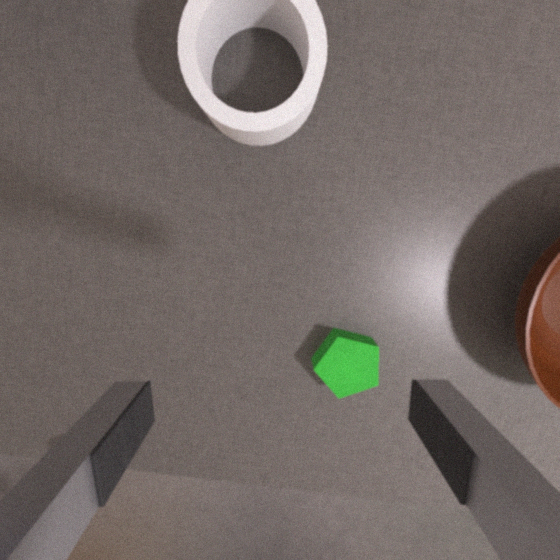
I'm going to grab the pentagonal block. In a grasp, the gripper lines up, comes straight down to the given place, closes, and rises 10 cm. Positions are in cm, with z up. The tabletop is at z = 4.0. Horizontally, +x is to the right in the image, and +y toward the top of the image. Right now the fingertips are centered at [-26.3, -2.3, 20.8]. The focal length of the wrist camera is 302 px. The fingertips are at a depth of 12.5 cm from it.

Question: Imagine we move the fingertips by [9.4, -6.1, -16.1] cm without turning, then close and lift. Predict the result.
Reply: A finger hits the pentagonal block on the way in.

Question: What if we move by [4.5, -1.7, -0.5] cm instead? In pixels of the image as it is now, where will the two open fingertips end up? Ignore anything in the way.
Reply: [264, 427] and [503, 425]

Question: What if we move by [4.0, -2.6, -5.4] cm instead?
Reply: [259, 384] and [434, 383]

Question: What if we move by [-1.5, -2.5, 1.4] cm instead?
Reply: [104, 479] and [378, 477]
